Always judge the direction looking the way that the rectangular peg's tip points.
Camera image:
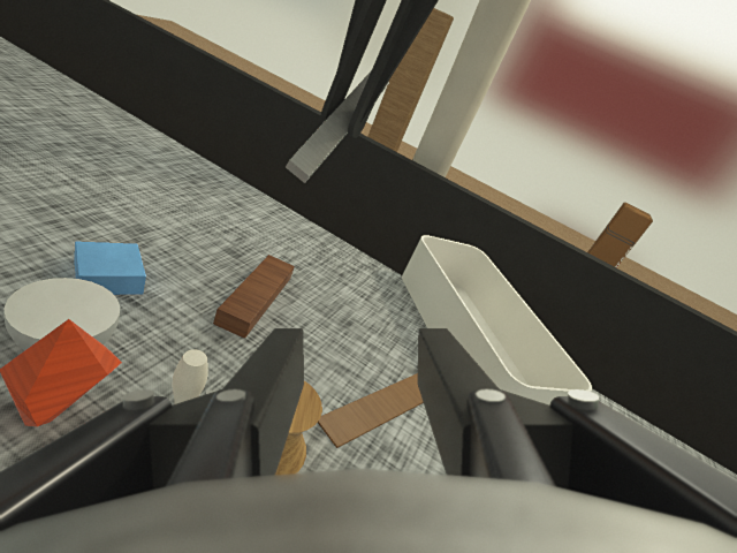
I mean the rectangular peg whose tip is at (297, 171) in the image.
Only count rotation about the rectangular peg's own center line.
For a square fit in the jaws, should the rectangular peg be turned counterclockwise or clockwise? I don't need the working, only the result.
Clockwise
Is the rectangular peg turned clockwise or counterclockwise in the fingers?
Counterclockwise
